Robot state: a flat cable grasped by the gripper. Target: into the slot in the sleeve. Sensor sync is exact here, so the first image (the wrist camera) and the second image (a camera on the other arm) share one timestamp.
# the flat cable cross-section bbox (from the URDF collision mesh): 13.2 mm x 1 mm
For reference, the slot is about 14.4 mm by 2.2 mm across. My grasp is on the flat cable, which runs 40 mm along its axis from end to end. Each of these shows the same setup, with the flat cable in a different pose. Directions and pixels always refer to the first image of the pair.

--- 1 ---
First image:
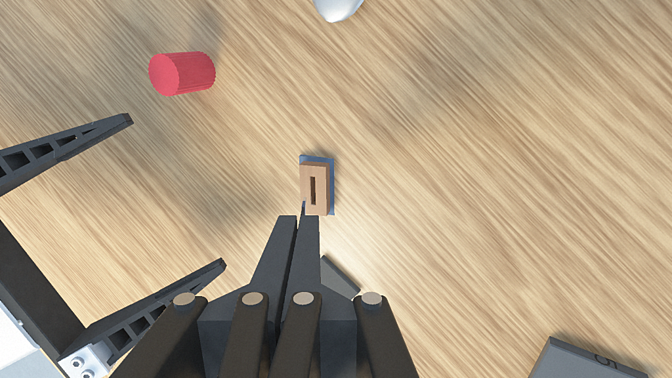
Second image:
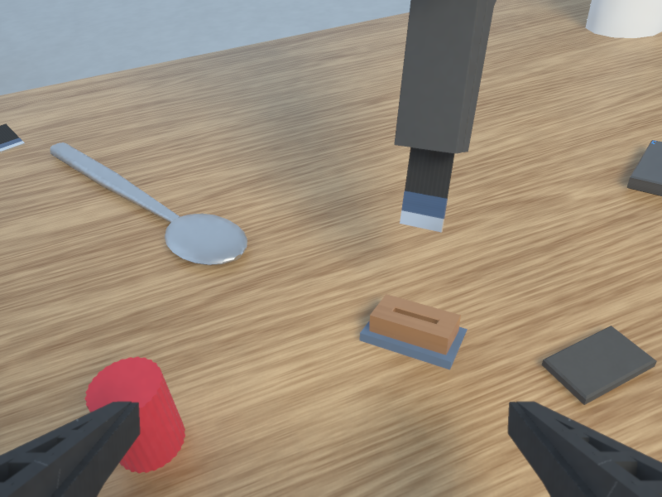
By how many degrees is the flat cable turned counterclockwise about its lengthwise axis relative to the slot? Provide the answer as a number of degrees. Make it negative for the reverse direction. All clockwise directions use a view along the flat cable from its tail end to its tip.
-3

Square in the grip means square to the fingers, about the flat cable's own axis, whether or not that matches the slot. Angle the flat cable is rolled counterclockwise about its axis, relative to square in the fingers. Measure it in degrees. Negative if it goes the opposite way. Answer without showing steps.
-3

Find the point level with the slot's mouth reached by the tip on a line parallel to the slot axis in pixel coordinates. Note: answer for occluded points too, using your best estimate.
[324, 187]

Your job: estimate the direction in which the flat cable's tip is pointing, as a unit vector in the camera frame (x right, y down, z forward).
[0.00, -0.36, 0.93]

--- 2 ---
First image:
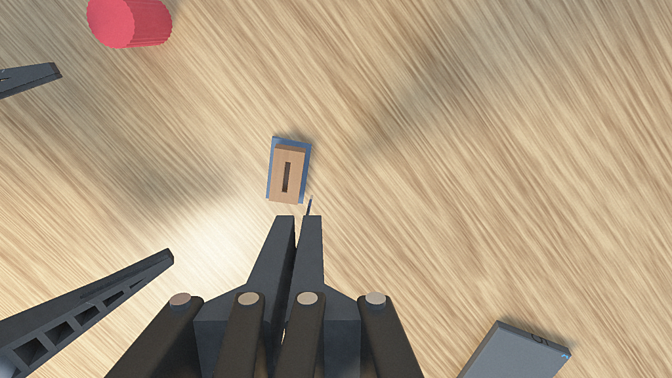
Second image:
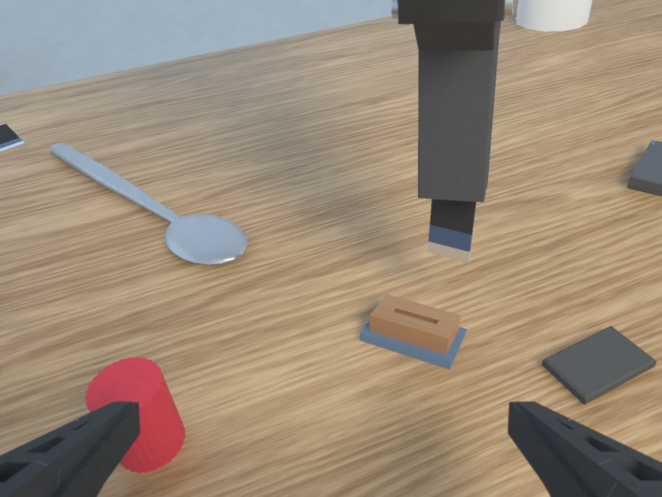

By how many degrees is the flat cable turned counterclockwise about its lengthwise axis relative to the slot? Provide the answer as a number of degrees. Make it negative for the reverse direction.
-2

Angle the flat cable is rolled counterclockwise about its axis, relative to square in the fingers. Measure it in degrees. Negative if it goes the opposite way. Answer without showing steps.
-12

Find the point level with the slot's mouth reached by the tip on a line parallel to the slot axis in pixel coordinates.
[311, 192]

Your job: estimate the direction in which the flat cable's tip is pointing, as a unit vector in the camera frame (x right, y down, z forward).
[0.06, -0.41, 0.91]

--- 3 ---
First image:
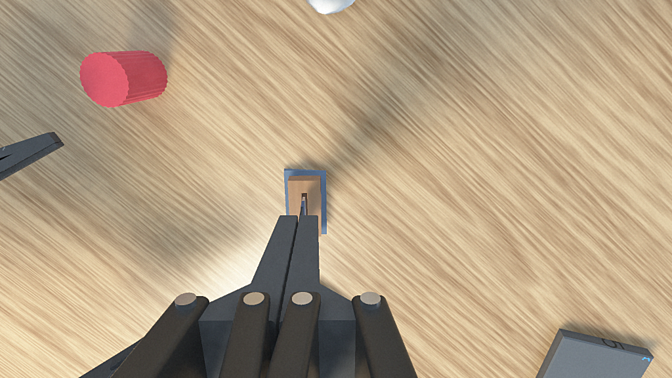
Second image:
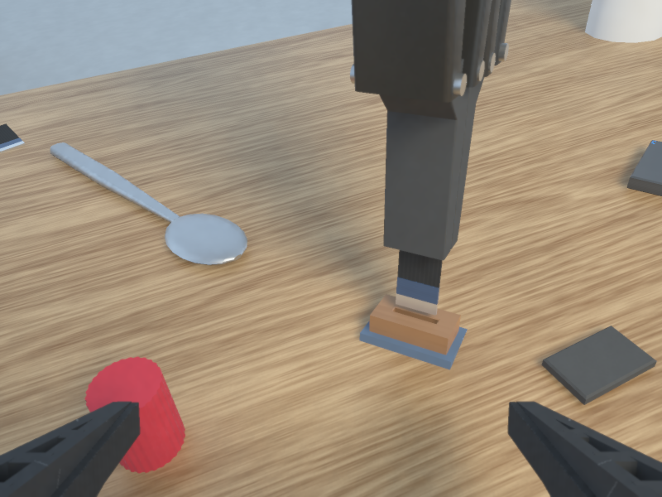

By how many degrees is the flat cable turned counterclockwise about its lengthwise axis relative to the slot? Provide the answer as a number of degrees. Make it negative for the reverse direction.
0

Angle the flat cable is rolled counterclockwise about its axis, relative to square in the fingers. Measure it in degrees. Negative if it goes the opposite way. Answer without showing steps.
0

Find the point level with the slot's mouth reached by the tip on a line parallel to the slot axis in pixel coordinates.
[304, 209]

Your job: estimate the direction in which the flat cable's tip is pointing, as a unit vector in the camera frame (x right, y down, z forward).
[0.00, -0.36, 0.93]

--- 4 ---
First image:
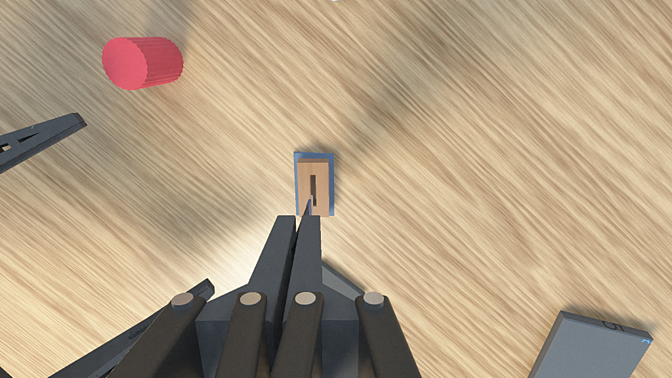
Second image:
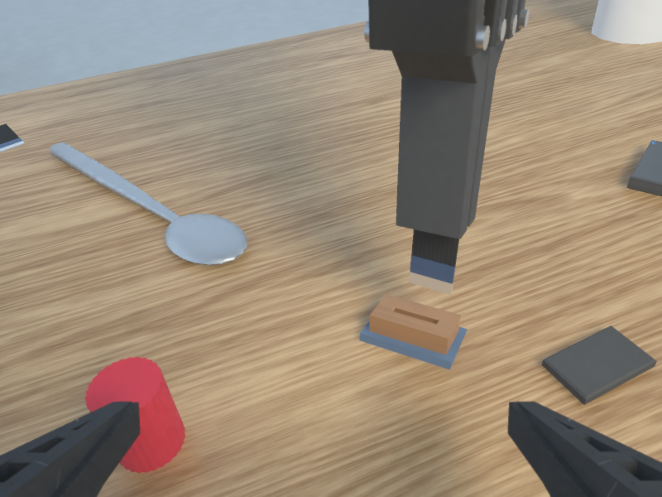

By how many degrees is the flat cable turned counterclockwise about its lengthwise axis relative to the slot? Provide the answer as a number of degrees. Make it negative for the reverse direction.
0

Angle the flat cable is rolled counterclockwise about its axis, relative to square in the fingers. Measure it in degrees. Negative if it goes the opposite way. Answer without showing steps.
0

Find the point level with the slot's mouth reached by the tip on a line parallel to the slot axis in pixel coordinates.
[314, 198]

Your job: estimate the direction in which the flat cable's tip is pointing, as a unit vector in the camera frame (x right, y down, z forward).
[0.10, -0.40, 0.91]
